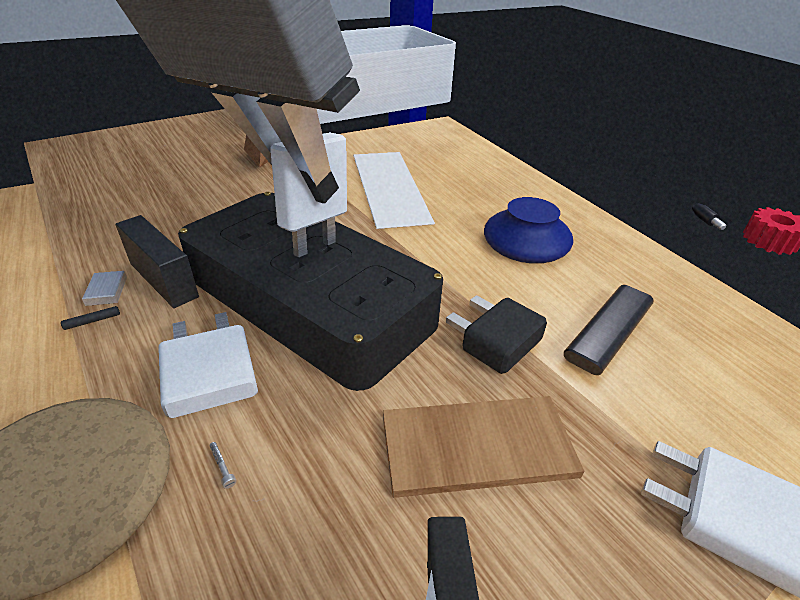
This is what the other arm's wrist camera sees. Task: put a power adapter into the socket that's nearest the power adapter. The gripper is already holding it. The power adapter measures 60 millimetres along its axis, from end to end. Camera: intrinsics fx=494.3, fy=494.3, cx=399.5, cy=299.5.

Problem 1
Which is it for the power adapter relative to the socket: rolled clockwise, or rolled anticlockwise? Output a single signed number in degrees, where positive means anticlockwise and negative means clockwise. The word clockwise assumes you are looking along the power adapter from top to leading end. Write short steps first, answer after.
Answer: Across its leading end, its midline runs from (296, 257) to (333, 241)
Matched to the socket, that would run from (296, 257) to (333, 241)
So it's rolled about 0°
Answer: 0
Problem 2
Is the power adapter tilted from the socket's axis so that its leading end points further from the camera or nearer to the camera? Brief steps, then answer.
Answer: If it were straight, the power adapter would be seen about 57° from end-on
It's seen about 66° from end-on
Its top leans 66 - 57 = 9° further from the camera, so its leading end points nearer to the camera
Answer: Nearer
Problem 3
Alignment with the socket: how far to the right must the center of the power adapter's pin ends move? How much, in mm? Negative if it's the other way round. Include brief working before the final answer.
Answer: Leading end at (315, 249), socket at (311, 257)
Gap along the axis ≈ 4.1 mm
Pushed straight in, it lands at (316, 255)
Its miss has a component of 4.5 px to the right
Scale that way ≈ 1.79 px/mm
Offset = 4.5 / 1.79 = 2.5 mm
Answer: -2.5
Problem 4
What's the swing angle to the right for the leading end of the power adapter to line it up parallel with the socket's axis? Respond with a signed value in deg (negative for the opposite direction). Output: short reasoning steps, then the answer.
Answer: Leading end at (315, 249)
30 mm back along its center line: (312, 197)
If it were straight, that would be at (311, 201)
The difference has a component of 2.1 px to the right
At about 1.91 px/mm, that's 2.1 / 1.91 = 1.1 mm
Its top leans asin(1.1 / 30) = 2° that way, so its leading end points to the left
Answer: 2
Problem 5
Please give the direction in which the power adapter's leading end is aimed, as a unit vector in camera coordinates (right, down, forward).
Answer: [-0.04, 0.86, 0.50]
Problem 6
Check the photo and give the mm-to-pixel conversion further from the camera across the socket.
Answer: 1.0
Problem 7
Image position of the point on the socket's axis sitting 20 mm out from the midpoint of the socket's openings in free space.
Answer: (308, 227)
